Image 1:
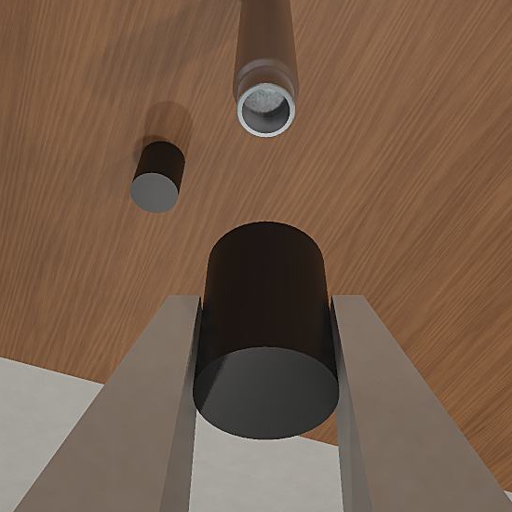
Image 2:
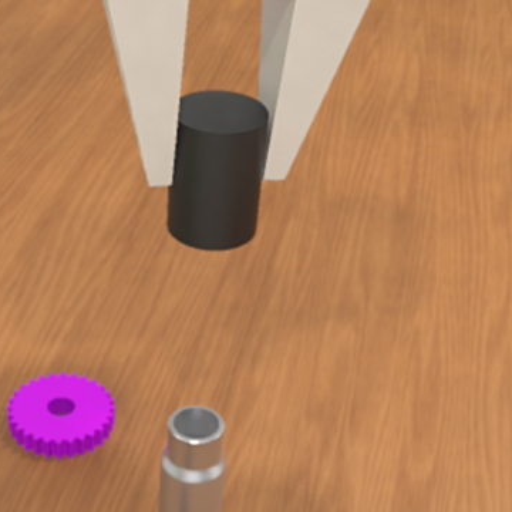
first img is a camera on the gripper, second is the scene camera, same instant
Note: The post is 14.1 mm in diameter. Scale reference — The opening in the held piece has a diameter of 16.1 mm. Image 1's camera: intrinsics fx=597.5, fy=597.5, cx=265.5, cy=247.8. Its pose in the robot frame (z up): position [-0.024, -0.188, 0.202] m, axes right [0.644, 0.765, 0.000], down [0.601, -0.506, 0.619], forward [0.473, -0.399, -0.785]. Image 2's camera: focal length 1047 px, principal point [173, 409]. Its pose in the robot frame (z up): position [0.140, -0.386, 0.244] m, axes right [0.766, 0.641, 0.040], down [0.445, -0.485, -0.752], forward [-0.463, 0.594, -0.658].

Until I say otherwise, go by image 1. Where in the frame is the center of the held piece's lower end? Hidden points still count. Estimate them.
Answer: [265, 267]
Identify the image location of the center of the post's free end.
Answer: [265, 111]
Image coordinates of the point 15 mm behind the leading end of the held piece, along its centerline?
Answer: [266, 333]
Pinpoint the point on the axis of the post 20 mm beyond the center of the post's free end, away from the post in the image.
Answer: [265, 152]
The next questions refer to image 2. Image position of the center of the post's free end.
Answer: [196, 423]
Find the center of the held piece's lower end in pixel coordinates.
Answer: [211, 227]
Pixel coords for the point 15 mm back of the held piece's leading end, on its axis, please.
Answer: [216, 163]
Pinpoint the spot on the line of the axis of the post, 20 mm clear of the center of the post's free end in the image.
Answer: [200, 360]
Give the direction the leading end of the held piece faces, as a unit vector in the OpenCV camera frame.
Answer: [-0.04, 0.75, 0.66]
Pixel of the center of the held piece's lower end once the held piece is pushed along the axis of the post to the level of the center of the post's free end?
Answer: [197, 425]
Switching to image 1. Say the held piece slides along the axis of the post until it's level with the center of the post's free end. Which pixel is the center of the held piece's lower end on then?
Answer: [265, 115]
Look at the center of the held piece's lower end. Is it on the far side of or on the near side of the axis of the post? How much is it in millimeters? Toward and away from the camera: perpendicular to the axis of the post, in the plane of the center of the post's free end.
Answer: 0.9 mm to the far side
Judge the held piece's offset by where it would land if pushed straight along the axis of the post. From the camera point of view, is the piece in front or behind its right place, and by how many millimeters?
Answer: Behind, 0.9 mm
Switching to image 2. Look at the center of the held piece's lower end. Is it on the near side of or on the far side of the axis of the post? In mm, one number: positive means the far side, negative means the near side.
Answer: -0.9
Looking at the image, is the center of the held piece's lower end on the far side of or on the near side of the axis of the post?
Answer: near side
